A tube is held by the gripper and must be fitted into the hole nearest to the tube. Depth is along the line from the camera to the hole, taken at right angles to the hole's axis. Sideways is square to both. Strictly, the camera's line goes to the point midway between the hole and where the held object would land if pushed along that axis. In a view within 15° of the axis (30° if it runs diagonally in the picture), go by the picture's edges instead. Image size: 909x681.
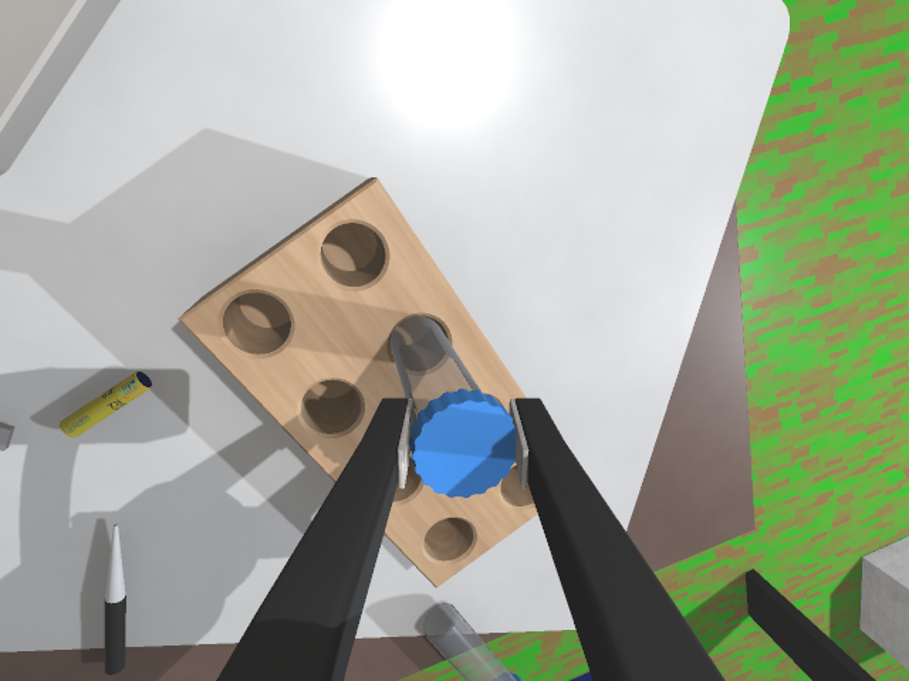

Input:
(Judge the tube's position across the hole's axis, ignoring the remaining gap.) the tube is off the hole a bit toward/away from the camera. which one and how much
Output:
toward, 2 mm
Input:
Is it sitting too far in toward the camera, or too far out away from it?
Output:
Too far in toward the camera
